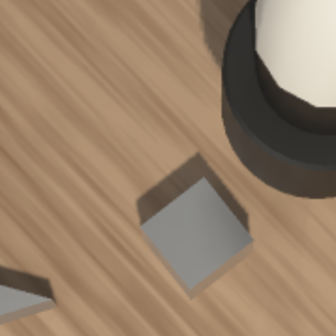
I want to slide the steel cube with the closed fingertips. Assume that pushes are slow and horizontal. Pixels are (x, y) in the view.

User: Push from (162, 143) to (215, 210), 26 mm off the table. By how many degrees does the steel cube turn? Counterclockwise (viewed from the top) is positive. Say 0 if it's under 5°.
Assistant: -30
